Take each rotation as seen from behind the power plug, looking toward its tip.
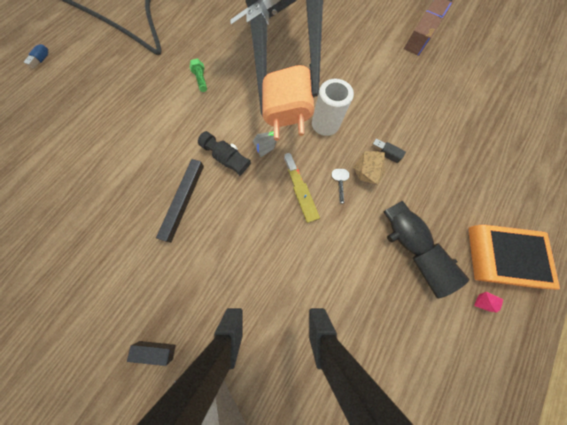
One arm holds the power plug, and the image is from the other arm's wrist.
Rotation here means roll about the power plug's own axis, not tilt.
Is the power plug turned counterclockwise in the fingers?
Yes
